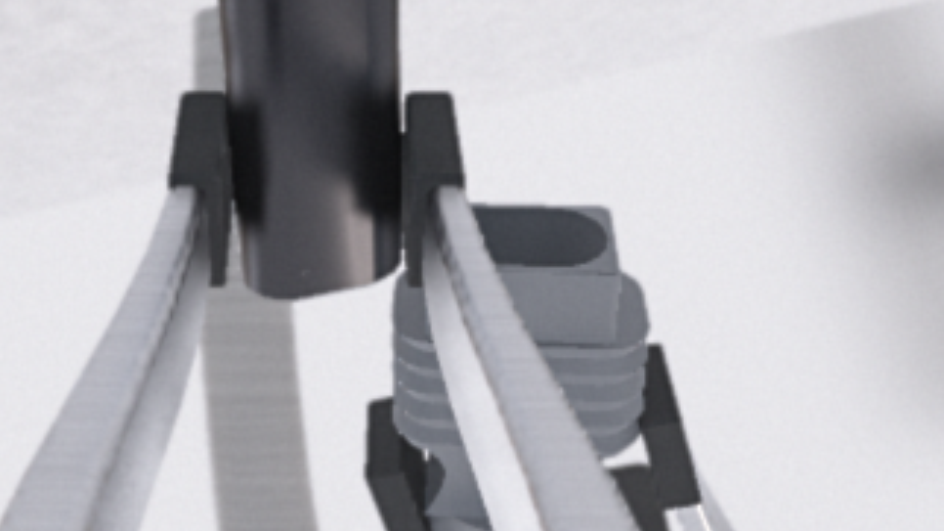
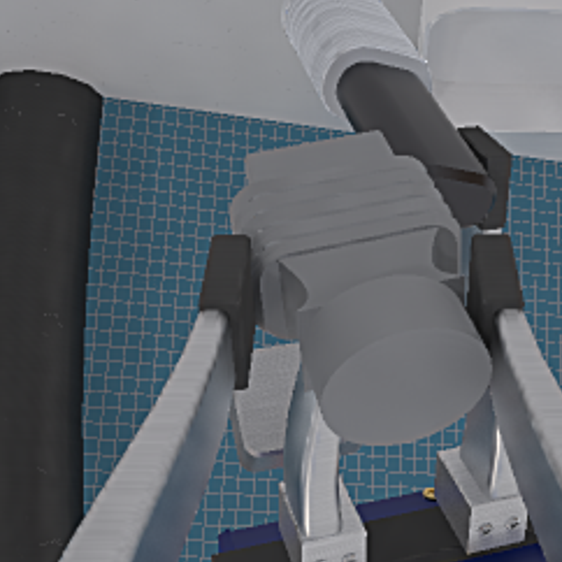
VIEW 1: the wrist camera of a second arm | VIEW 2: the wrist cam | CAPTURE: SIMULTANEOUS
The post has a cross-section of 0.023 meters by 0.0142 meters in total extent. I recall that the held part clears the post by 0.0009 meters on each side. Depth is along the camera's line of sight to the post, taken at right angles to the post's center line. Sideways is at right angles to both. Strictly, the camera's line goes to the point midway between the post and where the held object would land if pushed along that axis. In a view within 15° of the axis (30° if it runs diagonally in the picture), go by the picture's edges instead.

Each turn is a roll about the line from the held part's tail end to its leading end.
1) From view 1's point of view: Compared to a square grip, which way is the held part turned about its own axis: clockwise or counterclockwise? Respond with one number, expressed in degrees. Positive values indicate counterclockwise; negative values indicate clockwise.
-3
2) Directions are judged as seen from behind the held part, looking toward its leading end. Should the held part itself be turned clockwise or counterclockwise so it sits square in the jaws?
Clockwise
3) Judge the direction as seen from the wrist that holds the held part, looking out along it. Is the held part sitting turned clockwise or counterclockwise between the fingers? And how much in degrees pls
Counterclockwise, 3 deg
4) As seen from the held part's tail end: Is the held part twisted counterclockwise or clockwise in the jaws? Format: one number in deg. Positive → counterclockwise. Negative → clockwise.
3
